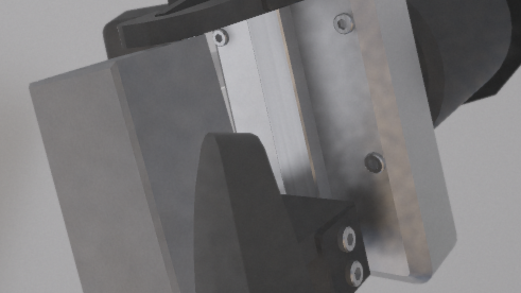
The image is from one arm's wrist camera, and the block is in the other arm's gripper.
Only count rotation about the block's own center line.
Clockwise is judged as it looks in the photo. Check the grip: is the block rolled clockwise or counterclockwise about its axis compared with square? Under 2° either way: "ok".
counterclockwise
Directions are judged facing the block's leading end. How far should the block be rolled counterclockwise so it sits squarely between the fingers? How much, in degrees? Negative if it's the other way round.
-6.2
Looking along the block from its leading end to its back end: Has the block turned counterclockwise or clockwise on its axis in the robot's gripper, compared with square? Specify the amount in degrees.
counterclockwise, 6.2°
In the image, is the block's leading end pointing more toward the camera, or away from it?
toward
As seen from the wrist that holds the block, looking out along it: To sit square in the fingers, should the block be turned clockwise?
no
